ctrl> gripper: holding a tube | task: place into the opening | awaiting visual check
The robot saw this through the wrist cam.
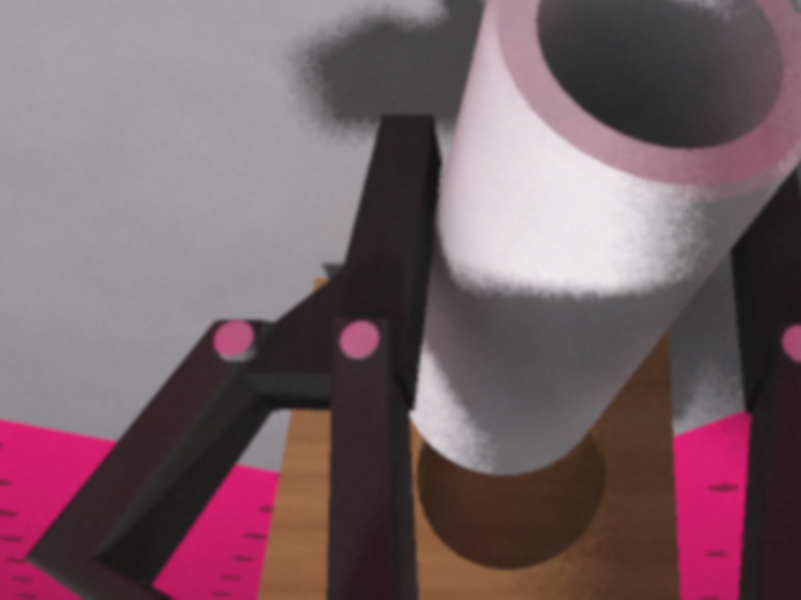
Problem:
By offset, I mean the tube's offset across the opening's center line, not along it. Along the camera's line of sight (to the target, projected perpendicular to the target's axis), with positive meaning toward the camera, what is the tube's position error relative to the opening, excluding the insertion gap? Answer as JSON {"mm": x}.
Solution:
{"mm": -5.2}
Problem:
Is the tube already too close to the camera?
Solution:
No
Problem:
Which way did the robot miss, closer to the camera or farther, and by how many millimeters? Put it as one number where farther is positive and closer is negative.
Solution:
+5.2 mm
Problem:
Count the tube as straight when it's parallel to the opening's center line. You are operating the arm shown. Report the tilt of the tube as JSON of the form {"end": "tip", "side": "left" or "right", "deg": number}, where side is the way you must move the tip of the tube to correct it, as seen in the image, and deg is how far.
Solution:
{"end": "tip", "side": "right", "deg": 13}
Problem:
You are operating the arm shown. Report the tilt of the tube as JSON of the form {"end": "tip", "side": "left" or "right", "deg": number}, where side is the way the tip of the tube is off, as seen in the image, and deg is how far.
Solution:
{"end": "tip", "side": "left", "deg": 13}
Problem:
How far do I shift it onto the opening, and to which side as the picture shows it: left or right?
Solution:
1.7 mm to the left
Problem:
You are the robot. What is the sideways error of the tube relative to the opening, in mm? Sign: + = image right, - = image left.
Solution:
+1.7 mm
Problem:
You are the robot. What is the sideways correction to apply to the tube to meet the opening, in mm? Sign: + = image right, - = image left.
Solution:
-1.7 mm
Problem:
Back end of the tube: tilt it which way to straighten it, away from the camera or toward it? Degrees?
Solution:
Away from the camera, 3°
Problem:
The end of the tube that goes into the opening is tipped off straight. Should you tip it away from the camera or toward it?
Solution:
toward
